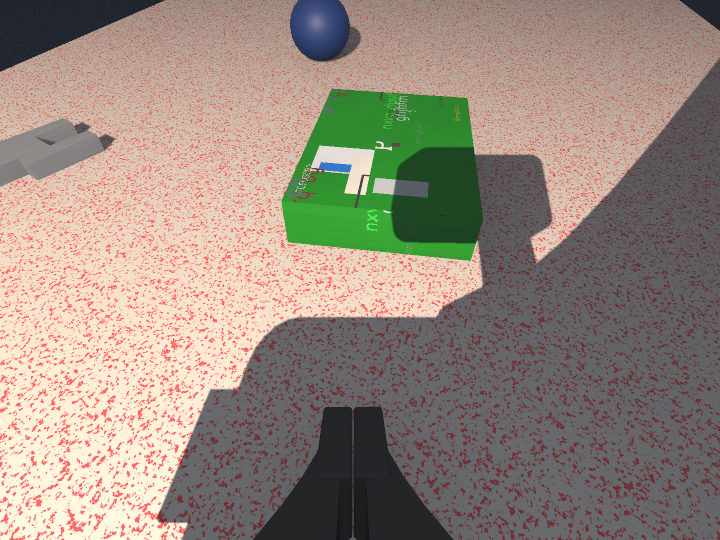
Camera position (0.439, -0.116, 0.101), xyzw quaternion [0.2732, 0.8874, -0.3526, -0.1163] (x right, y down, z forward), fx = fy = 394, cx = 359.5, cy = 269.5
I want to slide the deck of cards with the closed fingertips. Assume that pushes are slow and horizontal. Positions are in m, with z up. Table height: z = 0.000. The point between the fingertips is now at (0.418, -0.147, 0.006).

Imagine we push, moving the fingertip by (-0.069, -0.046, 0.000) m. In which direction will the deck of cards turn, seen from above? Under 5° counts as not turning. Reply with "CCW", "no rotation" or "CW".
CCW
